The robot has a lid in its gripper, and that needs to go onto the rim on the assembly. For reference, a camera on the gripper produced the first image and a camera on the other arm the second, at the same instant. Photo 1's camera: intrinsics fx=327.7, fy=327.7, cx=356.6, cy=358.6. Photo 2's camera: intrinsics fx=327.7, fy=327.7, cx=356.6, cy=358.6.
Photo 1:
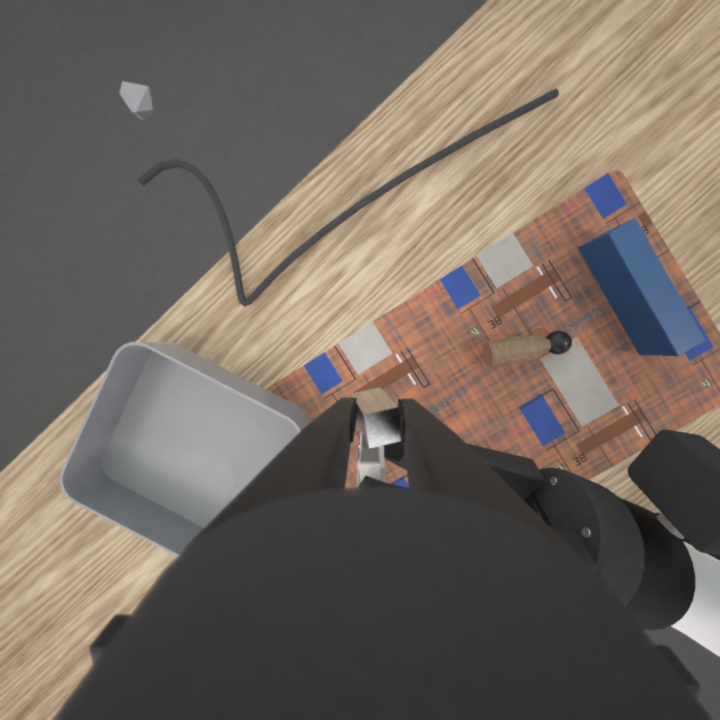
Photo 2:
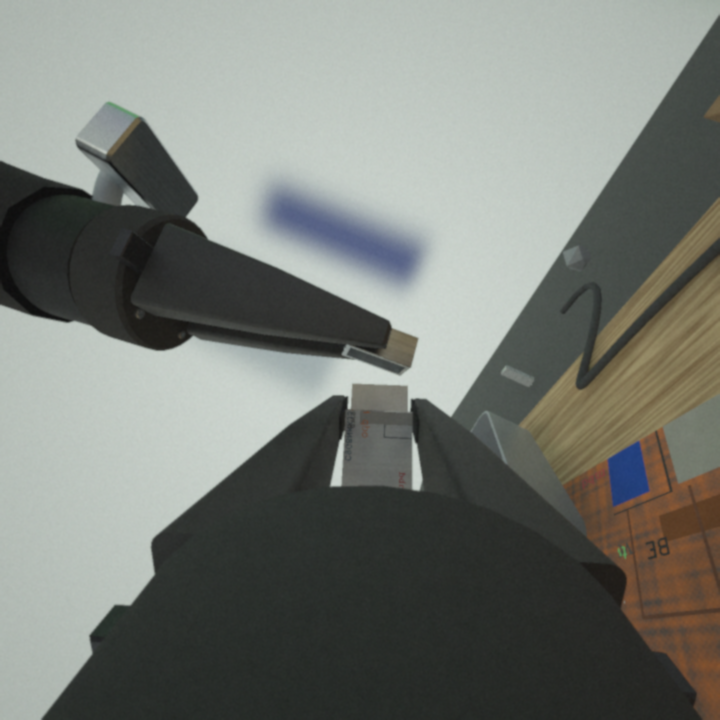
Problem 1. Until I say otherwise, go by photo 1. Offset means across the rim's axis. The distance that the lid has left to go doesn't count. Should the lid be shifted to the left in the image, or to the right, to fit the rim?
It should be shifted to the left.
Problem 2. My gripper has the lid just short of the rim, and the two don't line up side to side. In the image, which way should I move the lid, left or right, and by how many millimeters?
Left, 4.6 mm
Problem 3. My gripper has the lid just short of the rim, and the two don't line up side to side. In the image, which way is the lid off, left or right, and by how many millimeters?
Right, 4.6 mm
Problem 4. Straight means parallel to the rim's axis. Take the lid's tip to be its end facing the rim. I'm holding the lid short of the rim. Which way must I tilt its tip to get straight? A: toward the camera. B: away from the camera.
B
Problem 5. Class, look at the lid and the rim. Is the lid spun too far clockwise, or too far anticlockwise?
anticlockwise
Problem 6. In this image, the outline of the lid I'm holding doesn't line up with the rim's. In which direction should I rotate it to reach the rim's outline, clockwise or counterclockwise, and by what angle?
Clockwise, 14.4°.
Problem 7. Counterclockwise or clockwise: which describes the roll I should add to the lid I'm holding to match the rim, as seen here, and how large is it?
Clockwise, 14.4°.
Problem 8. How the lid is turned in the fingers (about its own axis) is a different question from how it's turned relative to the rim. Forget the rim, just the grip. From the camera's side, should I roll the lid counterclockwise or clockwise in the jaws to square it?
clockwise
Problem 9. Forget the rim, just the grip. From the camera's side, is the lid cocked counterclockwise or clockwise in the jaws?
counterclockwise
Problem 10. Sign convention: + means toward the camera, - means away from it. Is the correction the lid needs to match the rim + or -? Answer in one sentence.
The correction is -.
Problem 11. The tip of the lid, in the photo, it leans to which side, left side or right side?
right
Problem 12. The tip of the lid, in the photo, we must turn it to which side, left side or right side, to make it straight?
left
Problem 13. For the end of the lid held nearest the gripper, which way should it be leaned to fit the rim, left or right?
right
